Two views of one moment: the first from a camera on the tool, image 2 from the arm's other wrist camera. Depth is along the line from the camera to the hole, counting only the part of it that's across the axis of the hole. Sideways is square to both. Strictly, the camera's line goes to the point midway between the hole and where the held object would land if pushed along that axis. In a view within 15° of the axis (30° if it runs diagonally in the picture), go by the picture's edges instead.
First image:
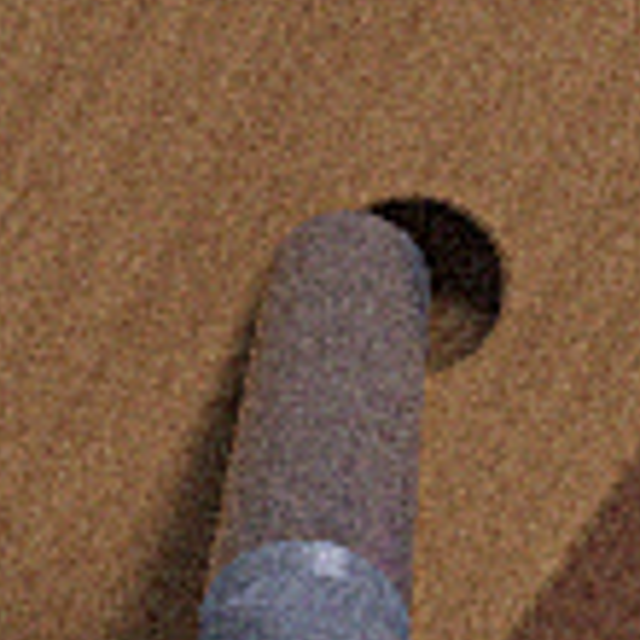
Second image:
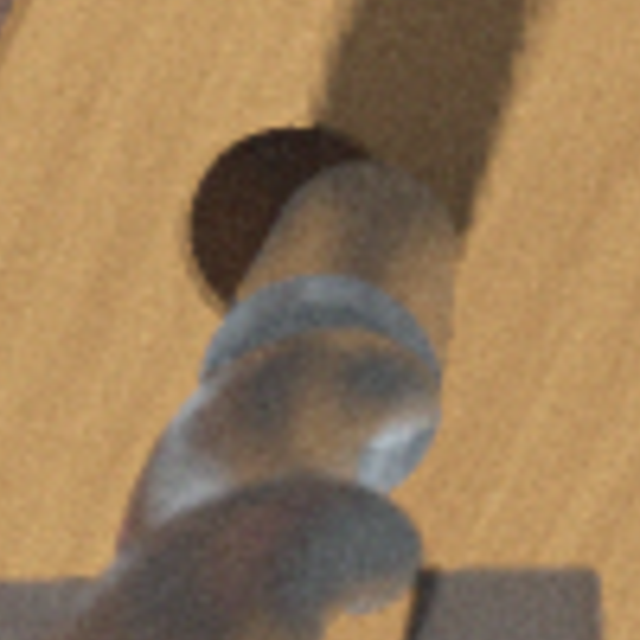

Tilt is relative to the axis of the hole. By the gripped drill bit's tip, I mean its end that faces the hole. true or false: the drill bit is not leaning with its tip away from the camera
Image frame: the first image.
true
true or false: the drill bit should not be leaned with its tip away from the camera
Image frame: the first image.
false
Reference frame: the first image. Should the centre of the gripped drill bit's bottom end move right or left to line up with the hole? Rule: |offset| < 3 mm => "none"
Right
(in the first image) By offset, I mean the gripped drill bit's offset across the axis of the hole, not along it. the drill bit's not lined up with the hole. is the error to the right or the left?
to the left
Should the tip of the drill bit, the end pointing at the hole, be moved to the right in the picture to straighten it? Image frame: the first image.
No
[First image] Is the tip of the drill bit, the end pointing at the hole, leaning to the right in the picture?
Yes
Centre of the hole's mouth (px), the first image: (410, 293)
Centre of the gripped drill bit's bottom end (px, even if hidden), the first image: (348, 279)
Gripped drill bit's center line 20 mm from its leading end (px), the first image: (332, 409)
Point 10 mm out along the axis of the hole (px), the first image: (418, 340)
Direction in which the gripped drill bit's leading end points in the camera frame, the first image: [0.08, -0.48, 0.87]
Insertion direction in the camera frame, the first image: [0.00, -0.39, 0.92]
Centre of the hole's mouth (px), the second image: (294, 233)
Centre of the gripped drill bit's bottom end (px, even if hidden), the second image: (366, 251)
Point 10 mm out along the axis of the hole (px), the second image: (271, 274)
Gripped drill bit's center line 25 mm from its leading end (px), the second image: (344, 318)
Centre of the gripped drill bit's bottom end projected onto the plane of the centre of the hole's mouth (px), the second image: (367, 248)
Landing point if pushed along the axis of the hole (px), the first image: (348, 276)
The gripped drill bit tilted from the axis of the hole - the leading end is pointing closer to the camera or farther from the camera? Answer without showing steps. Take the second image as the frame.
Farther
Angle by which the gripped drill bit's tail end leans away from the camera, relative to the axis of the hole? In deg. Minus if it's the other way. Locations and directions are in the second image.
-7.4
